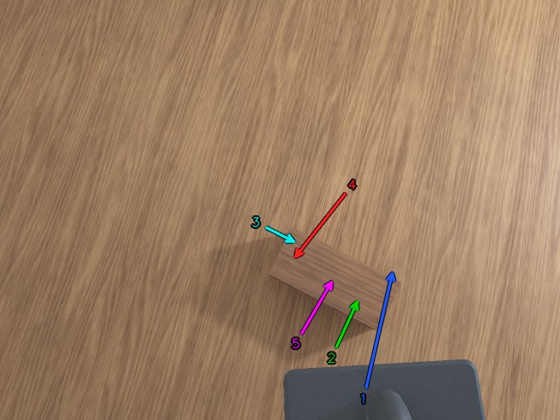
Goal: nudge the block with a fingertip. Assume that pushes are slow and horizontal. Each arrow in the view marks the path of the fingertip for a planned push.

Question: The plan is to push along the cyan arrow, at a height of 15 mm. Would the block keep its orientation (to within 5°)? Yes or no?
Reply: Yes
